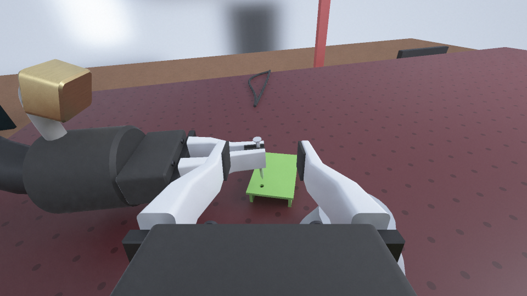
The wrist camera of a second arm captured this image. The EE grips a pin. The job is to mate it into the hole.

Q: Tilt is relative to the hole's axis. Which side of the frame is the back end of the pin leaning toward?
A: Left
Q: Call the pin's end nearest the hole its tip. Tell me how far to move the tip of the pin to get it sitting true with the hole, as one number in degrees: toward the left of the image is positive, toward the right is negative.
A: 3°
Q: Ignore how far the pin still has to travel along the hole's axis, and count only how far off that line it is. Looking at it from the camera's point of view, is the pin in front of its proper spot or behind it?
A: behind
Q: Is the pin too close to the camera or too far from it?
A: Too far
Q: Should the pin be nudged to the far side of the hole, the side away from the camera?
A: No
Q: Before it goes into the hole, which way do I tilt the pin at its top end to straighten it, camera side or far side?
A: Far side
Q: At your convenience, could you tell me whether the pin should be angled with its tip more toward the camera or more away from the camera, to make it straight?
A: Toward
